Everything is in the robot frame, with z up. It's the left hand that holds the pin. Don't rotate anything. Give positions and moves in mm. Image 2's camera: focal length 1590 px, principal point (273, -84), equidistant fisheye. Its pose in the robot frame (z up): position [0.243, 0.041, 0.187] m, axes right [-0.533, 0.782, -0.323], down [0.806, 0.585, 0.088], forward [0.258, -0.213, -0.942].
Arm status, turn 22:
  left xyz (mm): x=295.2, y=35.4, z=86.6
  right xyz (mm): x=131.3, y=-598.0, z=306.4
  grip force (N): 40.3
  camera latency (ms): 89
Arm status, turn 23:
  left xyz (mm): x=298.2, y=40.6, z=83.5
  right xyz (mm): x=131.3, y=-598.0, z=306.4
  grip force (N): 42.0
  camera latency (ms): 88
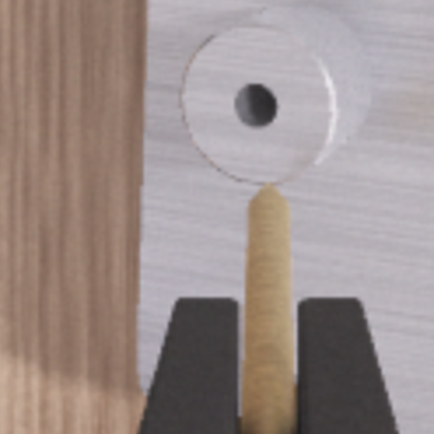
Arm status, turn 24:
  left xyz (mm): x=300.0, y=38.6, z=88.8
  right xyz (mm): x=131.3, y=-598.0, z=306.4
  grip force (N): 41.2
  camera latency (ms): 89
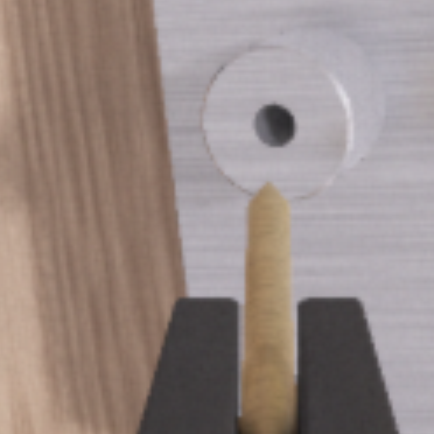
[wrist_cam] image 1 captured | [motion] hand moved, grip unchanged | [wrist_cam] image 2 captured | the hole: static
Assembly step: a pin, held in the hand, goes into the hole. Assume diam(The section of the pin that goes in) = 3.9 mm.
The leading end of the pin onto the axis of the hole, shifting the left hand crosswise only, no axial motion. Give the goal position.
x=298.3, y=34.6, z=88.8
